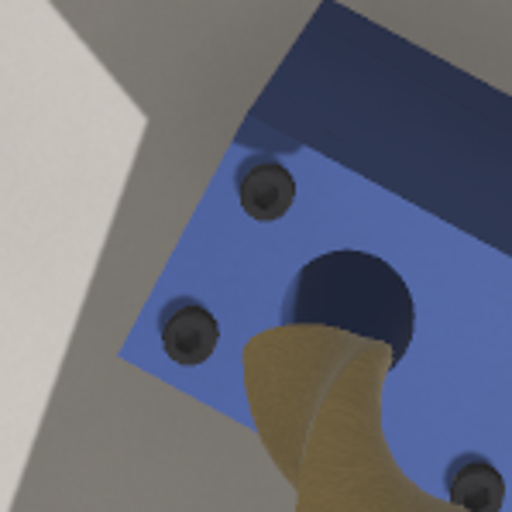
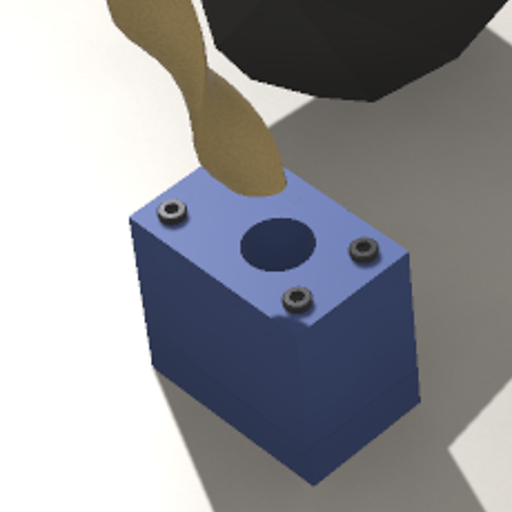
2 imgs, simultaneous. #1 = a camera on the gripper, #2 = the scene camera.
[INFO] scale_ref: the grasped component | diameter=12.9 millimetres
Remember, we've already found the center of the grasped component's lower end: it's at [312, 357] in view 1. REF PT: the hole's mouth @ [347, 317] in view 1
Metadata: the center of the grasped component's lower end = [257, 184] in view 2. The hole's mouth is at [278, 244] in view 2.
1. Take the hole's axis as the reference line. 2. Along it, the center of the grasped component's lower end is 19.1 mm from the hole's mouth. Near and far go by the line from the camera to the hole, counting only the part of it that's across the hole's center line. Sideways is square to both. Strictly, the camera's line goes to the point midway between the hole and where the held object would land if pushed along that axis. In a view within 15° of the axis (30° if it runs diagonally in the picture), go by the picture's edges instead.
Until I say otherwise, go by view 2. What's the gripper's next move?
Tilt the grasped component's rear end 19° right and 6° closer to the camera, pivoting on its leading end. Move the grasped component 2 mm right and 4 mm farther from the camera. Then guide it straight in.
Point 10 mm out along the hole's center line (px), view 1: [327, 364]
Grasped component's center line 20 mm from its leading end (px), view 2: [206, 100]
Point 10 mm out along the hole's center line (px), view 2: [273, 204]
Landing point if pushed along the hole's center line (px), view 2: [266, 262]
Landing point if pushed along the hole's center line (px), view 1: [352, 269]
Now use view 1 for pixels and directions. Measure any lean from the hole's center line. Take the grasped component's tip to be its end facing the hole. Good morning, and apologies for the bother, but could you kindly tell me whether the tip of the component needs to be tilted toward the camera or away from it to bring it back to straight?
Toward
